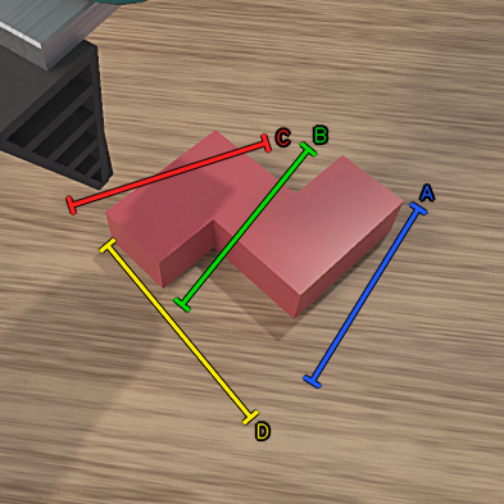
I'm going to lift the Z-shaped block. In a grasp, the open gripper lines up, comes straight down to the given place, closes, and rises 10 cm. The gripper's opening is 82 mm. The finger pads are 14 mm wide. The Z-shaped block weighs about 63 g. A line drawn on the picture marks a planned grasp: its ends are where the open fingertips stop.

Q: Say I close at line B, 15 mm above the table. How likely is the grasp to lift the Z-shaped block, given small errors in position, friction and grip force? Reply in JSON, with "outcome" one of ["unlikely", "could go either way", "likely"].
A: {"outcome": "likely"}
